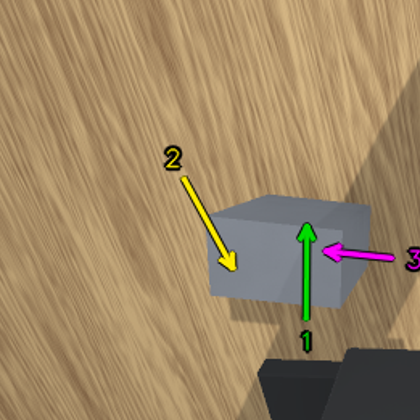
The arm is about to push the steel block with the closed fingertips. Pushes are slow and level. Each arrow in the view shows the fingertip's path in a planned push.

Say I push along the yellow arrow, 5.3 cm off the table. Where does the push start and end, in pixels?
From [183, 178] to [232, 268]

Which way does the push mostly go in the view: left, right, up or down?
down

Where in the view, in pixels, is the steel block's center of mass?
[300, 245]

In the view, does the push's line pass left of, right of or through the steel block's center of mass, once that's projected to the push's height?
Left of it

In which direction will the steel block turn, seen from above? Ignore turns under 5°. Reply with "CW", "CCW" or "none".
CCW
